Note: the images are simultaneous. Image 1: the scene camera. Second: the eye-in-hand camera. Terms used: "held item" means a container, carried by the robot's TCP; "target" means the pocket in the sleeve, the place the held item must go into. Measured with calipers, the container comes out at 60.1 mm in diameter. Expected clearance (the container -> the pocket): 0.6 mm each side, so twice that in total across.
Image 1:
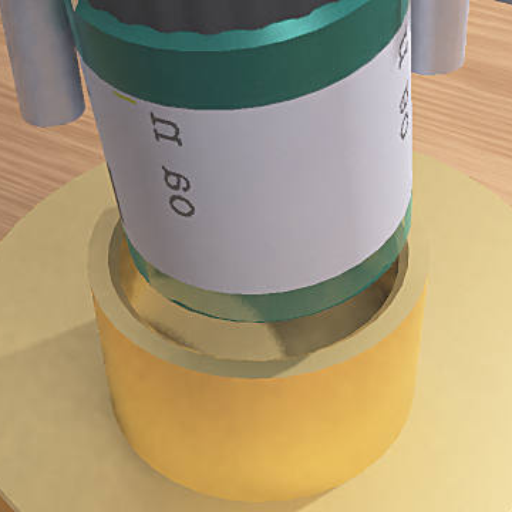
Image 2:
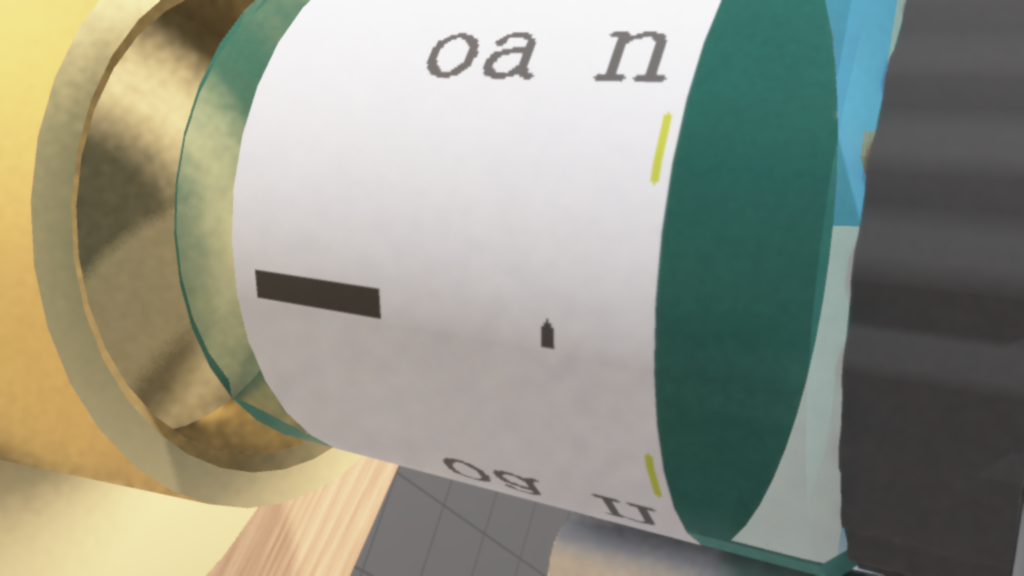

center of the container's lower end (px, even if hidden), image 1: (268, 221)
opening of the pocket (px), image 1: (257, 247)
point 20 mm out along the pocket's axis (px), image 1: (255, 177)
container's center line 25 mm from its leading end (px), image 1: (256, 130)
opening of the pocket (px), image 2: (291, 224)
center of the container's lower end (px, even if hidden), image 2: (349, 206)
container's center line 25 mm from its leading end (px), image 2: (516, 224)
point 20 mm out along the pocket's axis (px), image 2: (414, 224)
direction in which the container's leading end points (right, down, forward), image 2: [-0.86, -0.12, 0.49]
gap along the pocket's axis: 9 mm
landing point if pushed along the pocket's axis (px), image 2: (299, 207)
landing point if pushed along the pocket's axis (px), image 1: (269, 250)

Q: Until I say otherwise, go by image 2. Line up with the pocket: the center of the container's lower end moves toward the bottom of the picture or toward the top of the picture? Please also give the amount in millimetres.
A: 2 mm down

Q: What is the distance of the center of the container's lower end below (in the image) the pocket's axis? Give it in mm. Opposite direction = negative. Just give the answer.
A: -2

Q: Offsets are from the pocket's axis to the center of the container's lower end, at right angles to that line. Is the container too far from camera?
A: Yes

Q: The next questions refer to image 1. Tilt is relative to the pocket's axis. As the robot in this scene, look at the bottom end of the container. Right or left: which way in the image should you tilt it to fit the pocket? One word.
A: left

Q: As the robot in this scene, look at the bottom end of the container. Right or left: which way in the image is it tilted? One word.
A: right
